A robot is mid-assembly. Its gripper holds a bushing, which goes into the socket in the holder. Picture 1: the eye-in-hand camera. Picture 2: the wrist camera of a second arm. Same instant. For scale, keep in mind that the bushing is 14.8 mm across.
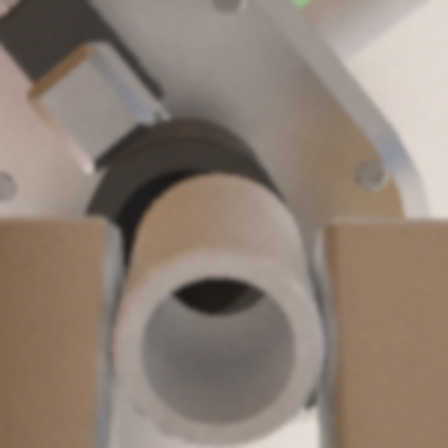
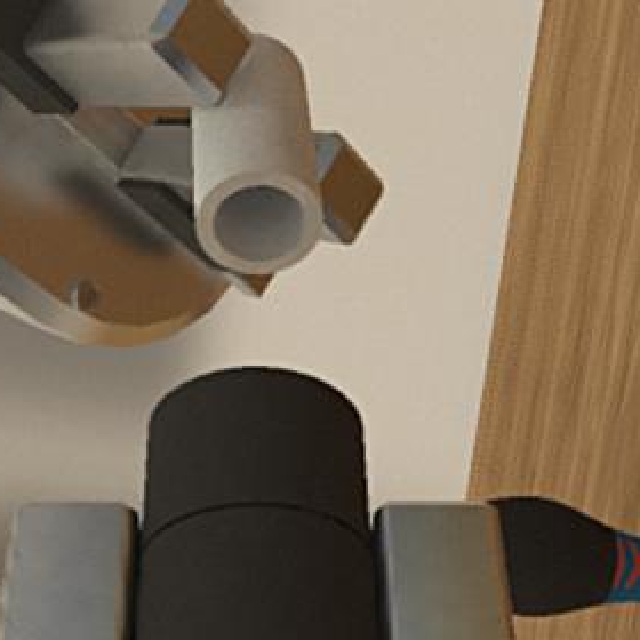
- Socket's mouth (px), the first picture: (187, 245)
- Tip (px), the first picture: (218, 257)
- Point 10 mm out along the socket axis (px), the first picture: (187, 259)
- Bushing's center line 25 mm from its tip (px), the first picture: (218, 339)
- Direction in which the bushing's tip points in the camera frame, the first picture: [-0.01, -0.24, 0.97]
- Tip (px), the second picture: (259, 224)
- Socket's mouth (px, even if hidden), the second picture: (256, 433)
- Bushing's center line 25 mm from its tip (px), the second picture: (249, 97)
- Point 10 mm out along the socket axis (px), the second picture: (255, 360)
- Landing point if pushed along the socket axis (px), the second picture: (261, 411)
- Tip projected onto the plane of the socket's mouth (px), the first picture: (211, 218)

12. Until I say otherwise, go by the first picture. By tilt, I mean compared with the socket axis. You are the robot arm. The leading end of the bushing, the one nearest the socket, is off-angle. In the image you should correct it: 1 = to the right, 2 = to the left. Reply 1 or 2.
2

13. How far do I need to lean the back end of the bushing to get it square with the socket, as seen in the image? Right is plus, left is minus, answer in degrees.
2°

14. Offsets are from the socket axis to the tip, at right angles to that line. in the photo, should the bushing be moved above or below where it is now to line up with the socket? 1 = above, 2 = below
2

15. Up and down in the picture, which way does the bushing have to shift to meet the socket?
Down

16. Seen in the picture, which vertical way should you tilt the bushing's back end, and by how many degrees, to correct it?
Up, 5°

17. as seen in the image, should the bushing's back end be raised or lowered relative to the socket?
it should be raised.

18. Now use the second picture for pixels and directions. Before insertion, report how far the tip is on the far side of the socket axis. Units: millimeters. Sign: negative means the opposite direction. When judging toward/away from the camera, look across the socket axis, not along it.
-4

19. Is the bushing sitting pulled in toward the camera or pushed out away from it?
Pulled in toward the camera, 4 mm.
